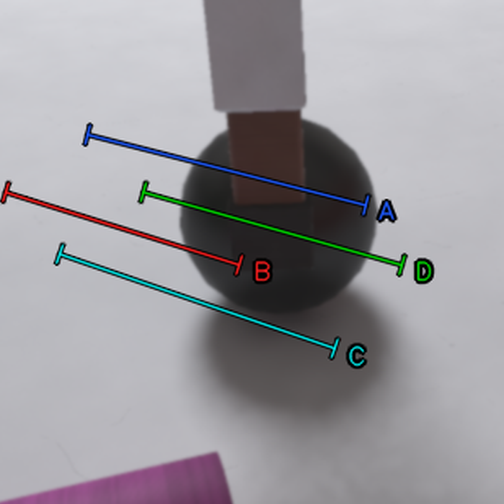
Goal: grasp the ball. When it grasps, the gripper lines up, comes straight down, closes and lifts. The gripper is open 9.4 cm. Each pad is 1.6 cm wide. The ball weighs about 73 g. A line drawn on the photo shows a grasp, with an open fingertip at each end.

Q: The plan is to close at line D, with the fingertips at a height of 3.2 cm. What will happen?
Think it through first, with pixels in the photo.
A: Open fingertips: (143, 192) and (401, 265)
Way in: clear.
The fingers overlap it by 2.9 cm from their tips.
Width at the pads: 6.0 cm
Once gripped, the pads press on it about 10° from head-on.
Weight: about 73 g
Center of mass: (279, 215), 1.0 cm horizontally from the middle of where it's gripped
The pads can hold that.
Answer: It's held firmly, and lifts cleanly.
